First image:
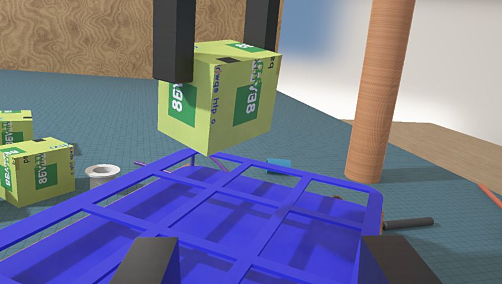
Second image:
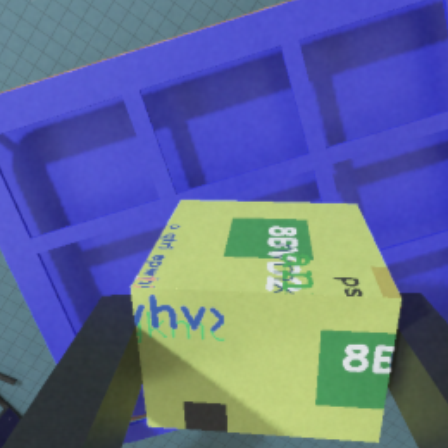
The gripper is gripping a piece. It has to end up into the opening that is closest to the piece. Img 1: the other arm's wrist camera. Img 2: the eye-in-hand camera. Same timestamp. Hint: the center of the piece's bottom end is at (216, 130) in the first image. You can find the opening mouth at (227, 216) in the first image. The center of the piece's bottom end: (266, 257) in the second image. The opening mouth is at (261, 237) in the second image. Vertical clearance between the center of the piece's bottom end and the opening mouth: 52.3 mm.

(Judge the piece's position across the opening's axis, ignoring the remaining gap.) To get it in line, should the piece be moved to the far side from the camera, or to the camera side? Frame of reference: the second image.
To the far side from the camera, 13 mm.

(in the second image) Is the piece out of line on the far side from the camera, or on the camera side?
On the camera side, 13 mm.

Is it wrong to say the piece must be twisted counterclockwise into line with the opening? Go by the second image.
No

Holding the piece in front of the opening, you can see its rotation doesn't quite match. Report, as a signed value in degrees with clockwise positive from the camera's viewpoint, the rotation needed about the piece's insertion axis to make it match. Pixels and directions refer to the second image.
-17 degrees

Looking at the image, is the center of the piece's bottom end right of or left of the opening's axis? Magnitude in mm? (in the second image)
0 mm

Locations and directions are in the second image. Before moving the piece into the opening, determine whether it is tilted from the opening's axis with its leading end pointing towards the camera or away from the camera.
towards

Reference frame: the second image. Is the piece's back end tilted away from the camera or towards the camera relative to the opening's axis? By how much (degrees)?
away, 5°

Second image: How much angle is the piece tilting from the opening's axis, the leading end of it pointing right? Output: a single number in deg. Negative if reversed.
8

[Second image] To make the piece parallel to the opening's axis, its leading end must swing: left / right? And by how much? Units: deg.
left, 8°
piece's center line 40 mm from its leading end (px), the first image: (222, 63)
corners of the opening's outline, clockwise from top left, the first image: (167, 227), (216, 190), (278, 206), (243, 251)
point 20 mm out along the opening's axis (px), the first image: (230, 186)
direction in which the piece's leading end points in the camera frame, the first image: [-0.13, 0.89, 0.43]
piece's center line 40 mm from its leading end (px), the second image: (262, 346)
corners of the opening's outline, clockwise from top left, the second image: (181, 209), (313, 169), (338, 263), (213, 300)
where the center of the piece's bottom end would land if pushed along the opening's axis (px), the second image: (255, 211)
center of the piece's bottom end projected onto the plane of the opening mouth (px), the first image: (209, 210)
